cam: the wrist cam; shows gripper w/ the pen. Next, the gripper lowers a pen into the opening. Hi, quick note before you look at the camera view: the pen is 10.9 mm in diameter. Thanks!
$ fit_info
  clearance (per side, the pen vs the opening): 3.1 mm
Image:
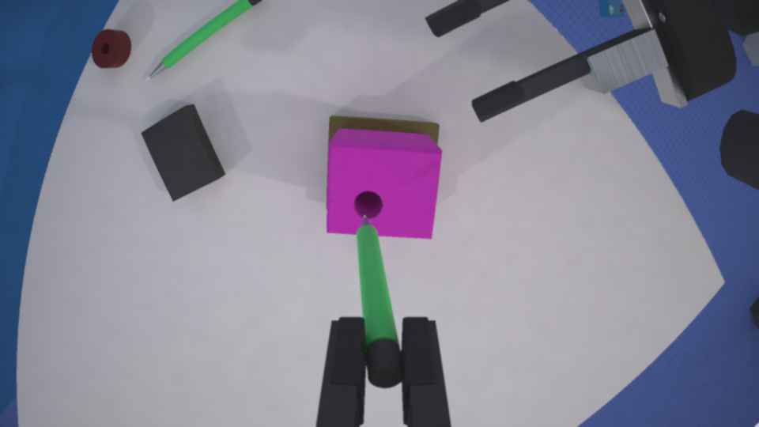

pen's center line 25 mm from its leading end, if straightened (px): (363, 233)
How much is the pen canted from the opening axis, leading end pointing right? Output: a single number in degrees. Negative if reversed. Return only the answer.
-5
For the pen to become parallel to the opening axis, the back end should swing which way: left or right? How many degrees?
5 degrees left
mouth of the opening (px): (368, 205)
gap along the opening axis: 11.3 mm
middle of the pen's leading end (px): (364, 215)
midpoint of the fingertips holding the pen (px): (383, 341)
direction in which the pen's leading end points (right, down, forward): [-0.09, -0.37, 0.93]
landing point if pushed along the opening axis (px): (365, 209)
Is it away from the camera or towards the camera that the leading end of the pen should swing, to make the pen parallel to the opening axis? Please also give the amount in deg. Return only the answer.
1 degree away
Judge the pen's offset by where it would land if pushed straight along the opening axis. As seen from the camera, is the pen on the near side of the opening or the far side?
far
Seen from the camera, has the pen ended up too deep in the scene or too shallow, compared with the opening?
Too deep
